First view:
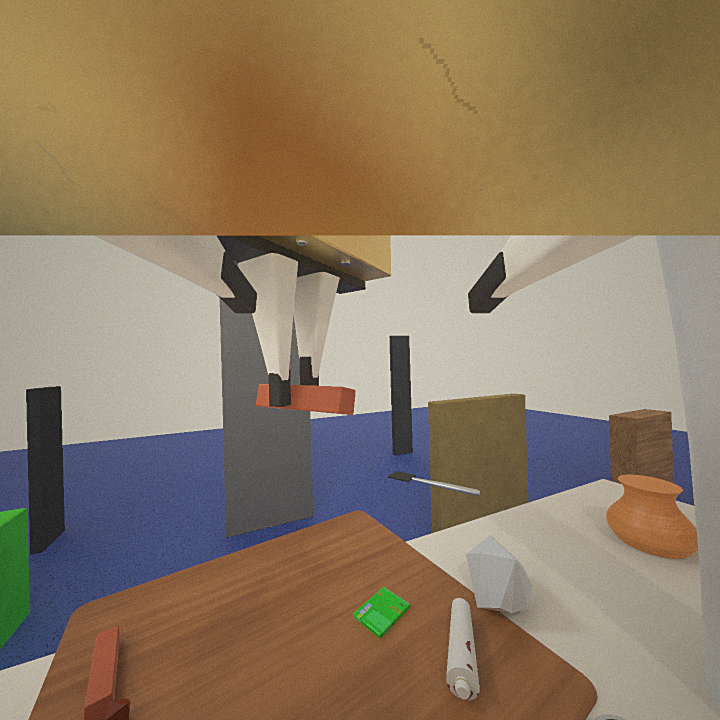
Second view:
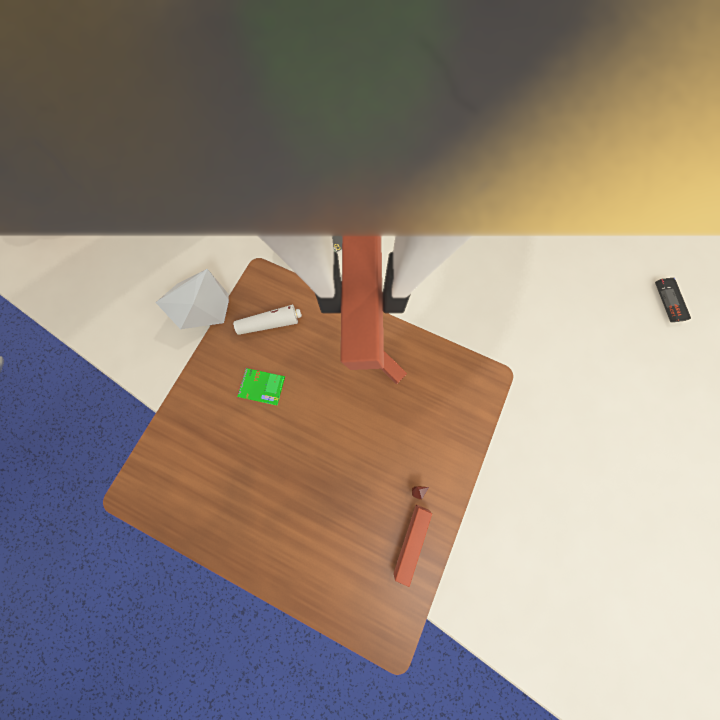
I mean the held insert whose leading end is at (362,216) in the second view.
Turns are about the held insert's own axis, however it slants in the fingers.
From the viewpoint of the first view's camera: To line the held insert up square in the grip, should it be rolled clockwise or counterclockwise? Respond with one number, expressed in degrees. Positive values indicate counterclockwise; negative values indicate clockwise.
12
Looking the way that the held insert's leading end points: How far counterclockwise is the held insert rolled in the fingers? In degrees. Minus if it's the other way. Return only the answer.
12
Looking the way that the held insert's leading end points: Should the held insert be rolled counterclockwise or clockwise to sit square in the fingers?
clockwise
